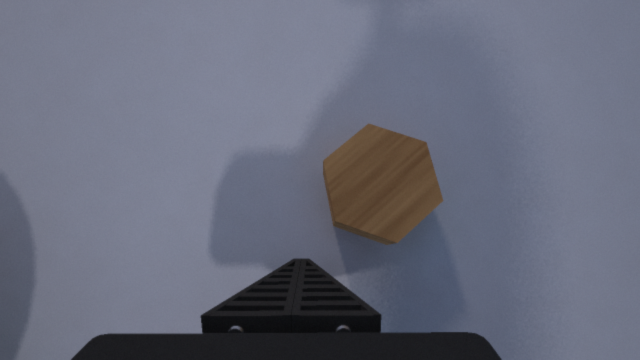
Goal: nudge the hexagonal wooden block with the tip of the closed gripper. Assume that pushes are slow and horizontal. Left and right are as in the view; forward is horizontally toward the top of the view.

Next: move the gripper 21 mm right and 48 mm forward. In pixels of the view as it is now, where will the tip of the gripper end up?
(339, 184)

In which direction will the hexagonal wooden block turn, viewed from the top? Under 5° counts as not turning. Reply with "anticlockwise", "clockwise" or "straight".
clockwise

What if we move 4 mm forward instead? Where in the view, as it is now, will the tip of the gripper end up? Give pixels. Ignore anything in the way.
(301, 266)

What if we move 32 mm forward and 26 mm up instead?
(299, 205)
